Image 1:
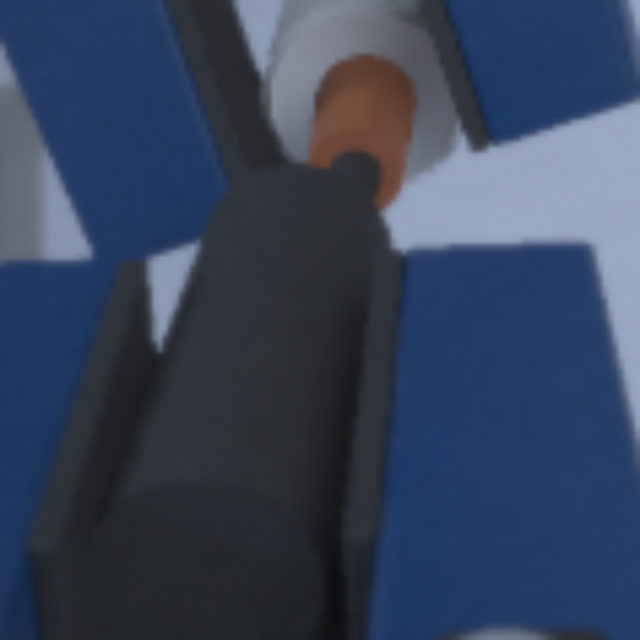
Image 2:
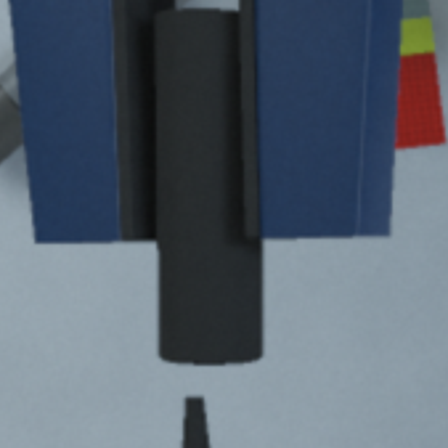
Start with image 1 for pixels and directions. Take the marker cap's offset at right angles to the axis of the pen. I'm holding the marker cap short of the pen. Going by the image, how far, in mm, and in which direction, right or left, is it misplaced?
2.4 mm, left
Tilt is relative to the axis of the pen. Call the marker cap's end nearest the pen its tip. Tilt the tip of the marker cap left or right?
Left
